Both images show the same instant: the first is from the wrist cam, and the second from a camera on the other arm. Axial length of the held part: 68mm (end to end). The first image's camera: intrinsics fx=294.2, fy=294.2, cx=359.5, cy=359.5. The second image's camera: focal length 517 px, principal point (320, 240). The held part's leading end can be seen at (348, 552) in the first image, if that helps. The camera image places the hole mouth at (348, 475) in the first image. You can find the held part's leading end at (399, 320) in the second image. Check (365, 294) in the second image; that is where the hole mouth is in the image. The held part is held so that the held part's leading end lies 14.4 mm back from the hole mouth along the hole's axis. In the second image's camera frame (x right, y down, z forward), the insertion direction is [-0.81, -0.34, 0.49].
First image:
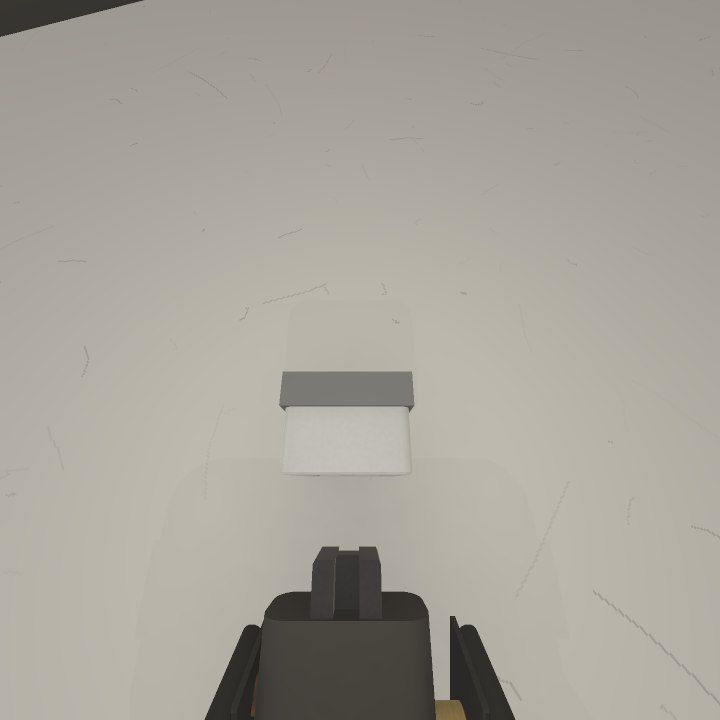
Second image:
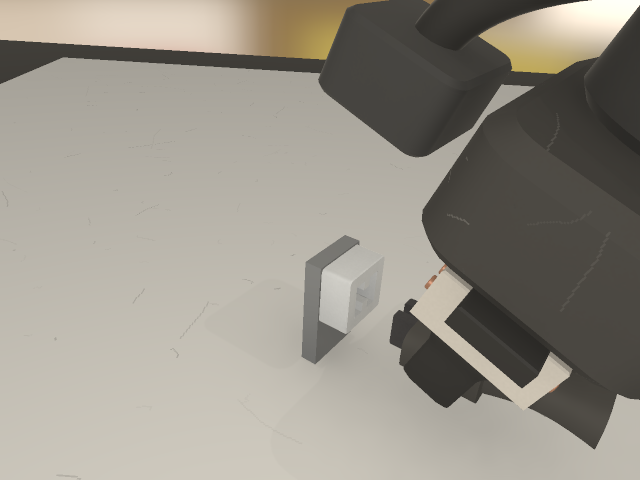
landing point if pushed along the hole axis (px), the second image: (364, 303)
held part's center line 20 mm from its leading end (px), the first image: (346, 686)
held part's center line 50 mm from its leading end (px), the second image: (544, 387)
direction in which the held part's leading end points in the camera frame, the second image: [-0.81, -0.34, 0.49]
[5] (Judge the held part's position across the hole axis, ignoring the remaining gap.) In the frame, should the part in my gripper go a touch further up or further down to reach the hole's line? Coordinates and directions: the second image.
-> up
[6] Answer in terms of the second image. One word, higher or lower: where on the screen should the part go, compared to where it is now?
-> higher
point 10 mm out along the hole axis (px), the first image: (347, 530)
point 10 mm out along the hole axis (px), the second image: (389, 305)
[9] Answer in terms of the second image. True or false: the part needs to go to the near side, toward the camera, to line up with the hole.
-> True
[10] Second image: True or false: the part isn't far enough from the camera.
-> False
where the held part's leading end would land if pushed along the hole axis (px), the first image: (349, 475)
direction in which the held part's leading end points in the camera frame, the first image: [0.00, -0.93, 0.38]
